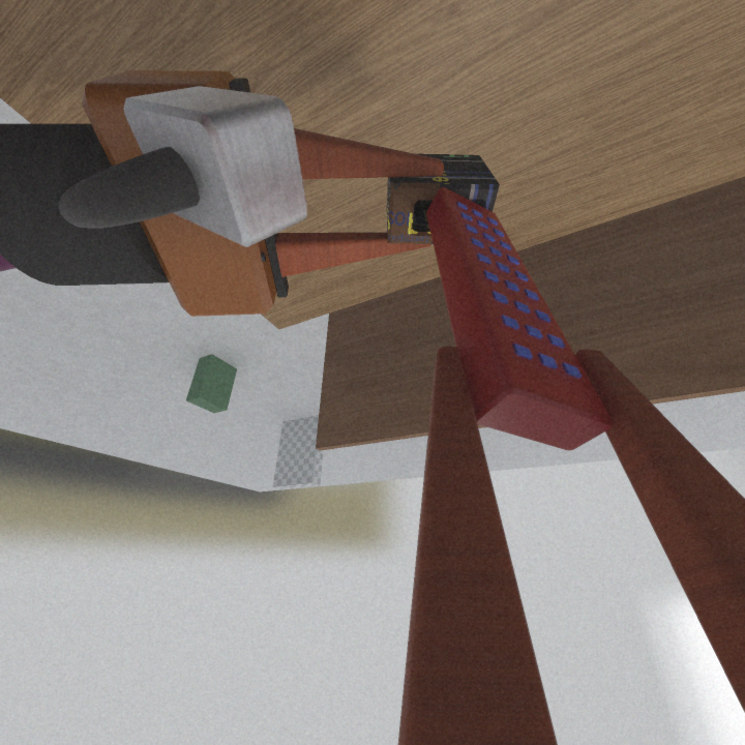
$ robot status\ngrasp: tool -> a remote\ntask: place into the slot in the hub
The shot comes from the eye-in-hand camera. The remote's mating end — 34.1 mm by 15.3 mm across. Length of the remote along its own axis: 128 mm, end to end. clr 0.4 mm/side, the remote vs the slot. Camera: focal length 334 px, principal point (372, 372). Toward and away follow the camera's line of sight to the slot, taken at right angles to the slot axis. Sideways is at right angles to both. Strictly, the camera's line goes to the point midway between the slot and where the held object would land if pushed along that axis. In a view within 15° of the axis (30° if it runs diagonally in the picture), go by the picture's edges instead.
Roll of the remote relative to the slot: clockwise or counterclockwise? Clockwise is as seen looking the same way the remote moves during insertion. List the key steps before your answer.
Across its tip, its midline runs from (453, 226) to (469, 201)
Matched to the slot, that would run from (458, 227) to (463, 200)
So it's rolled about 23° clockwise
Answer: clockwise
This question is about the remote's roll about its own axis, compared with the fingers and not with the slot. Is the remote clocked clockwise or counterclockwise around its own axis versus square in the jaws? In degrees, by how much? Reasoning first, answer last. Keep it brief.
Across its tip, its midline runs from (453, 226) to (469, 201)
Square in the fingers, that would run from (458, 227) to (463, 200)
So it's rolled about 23° clockwise
Answer: clockwise, 23°
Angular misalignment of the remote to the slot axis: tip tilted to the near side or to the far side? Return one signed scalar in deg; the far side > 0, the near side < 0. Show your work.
If it were straight, the remote would be seen about 25° from end-on
It's seen about 25° from end-on
Its rear end leans 25 - 25 = 0°
Answer: 0
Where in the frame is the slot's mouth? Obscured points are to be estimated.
(446, 218)
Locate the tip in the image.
(461, 214)
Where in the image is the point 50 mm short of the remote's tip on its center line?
(480, 264)
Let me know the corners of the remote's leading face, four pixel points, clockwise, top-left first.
(441, 187), (495, 215), (478, 238), (427, 213)
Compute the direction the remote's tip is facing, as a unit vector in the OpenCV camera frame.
[0.02, -0.73, 0.68]
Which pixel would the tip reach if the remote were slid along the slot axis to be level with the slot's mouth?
(460, 213)
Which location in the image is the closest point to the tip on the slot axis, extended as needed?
(447, 219)
